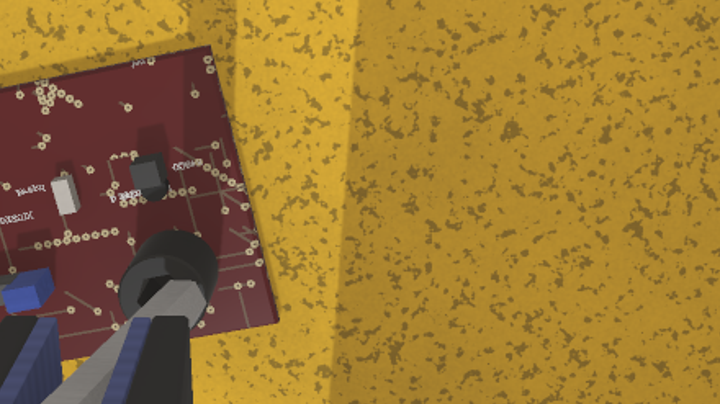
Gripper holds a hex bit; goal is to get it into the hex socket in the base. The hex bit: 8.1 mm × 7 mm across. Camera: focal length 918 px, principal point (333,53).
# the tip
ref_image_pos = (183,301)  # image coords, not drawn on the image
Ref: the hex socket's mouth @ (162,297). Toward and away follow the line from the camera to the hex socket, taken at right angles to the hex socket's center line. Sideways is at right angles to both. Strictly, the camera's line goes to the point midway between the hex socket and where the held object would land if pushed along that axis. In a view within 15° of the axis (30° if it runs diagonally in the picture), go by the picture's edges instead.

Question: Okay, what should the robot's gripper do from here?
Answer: Swing the hex bit's rear end 8° right and 8° away from the camera, pivoting on its tip. Roll it 12° counterclockwise, as seen from its rear end. Move the hex bit 3.3 mm left and 2.9 mm away from the camera. Then push it straight in.
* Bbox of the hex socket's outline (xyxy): [137, 274, 187, 320]
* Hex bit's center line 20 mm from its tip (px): (143,344)
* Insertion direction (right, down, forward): [0.05, -0.21, 0.98]
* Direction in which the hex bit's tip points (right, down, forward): [0.12, -0.03, 0.99]
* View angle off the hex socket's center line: 30°
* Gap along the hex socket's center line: 3.3 mm
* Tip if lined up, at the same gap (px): (157,307)
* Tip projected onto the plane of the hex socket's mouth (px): (187,291)
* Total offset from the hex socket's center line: 4.4 mm
